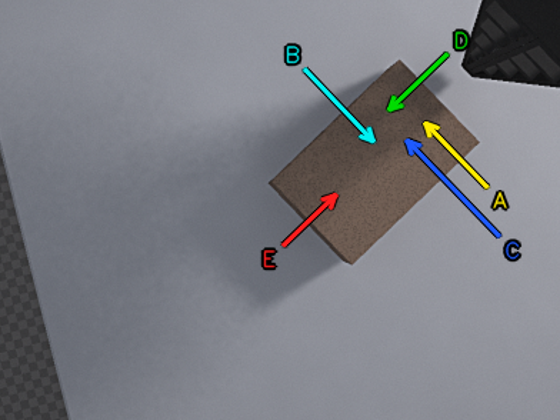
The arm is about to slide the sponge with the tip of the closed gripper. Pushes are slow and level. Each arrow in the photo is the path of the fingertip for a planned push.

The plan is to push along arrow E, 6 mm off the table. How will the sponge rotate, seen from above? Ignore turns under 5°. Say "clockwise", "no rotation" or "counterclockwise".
no rotation
